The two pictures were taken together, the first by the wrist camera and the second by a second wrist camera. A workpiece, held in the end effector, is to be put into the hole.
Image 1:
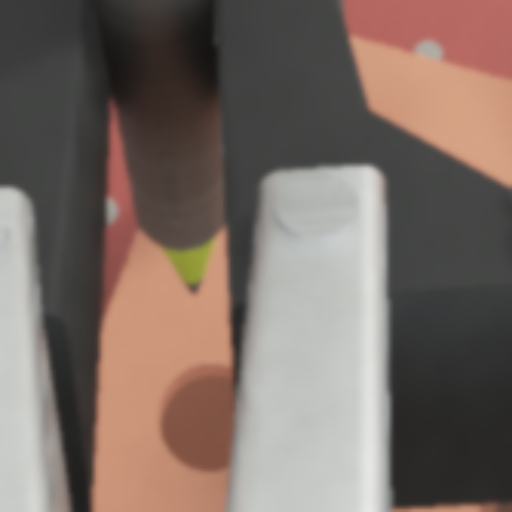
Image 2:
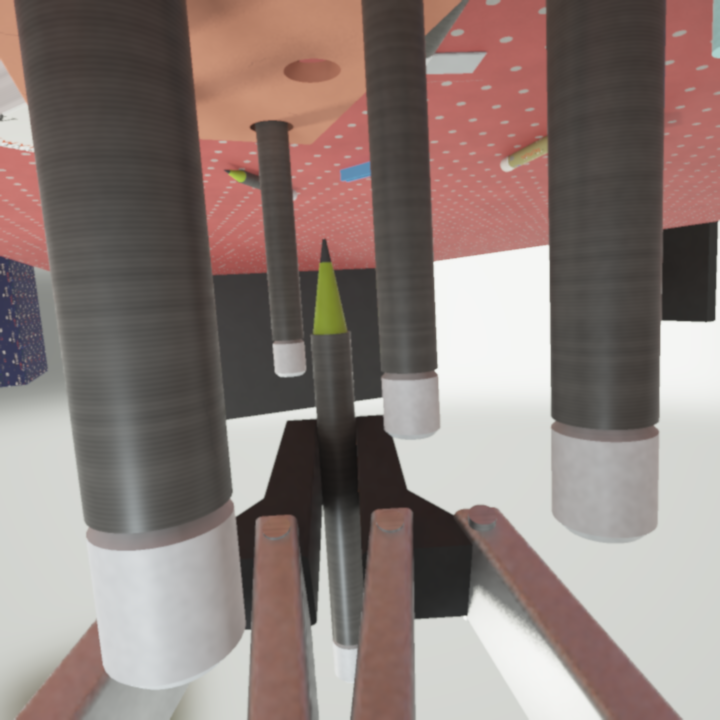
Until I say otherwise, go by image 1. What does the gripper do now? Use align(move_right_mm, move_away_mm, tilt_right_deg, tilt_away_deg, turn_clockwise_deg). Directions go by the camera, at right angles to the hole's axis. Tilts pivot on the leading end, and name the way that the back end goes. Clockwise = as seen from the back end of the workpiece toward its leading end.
align(-0.1, -1.4, 0, 0, 0)
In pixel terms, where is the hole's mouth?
(210, 416)
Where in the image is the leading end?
(194, 290)
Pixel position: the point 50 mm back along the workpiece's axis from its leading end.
(159, 26)
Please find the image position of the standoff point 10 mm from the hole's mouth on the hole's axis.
(206, 386)
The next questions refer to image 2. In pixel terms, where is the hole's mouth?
(312, 71)
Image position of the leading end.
(324, 238)
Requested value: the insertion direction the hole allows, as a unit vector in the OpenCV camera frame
[-0.06, -0.99, -0.13]
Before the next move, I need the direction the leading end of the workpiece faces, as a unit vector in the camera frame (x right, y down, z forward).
[-0.06, -0.99, -0.13]
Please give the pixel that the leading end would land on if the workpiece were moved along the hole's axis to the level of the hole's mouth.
(313, 74)
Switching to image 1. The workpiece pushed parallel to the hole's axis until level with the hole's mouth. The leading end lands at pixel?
(209, 403)
